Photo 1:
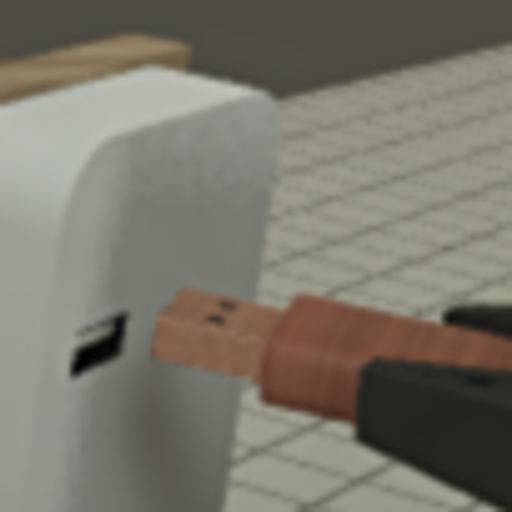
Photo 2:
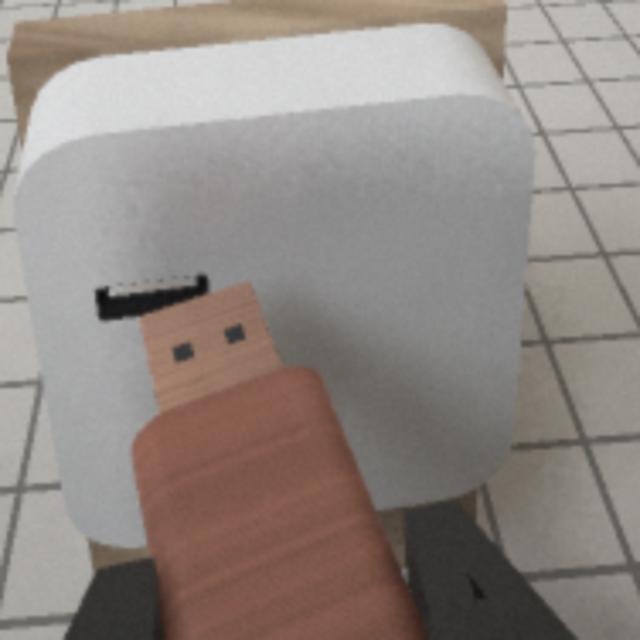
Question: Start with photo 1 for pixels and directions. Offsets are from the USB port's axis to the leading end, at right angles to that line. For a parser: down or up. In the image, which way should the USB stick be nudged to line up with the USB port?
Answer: down

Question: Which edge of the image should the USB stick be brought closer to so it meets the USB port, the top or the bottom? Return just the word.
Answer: bottom

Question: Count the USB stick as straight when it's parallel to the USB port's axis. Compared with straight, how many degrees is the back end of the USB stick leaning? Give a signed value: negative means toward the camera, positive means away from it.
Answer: +11°

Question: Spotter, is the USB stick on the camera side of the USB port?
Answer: No

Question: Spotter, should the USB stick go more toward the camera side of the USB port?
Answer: Yes
